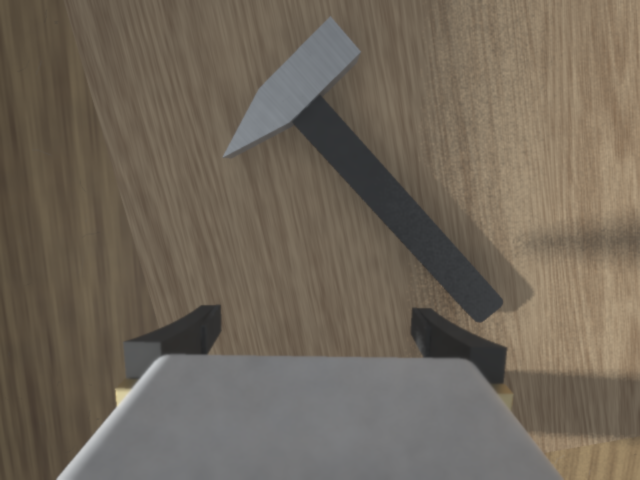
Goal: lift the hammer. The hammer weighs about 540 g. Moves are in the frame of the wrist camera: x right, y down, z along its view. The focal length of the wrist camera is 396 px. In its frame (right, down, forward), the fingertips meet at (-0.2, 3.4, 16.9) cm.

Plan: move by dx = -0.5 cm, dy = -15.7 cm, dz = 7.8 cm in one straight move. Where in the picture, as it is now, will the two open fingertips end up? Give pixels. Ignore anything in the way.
(243, 42) and (373, 44)

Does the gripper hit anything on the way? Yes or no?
No

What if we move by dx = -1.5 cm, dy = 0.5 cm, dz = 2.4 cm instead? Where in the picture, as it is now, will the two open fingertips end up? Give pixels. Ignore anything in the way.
(203, 317) and (369, 320)

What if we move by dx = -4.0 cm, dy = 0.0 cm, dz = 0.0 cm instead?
(128, 317) and (318, 320)

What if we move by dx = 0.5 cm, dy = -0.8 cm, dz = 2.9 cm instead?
(246, 290) and (407, 293)

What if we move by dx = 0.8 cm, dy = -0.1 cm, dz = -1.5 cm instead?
(231, 323) and (439, 326)

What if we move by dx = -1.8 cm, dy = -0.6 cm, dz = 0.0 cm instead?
(179, 302) and (368, 305)

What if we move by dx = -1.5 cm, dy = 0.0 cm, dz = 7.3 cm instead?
(227, 294) and (359, 296)
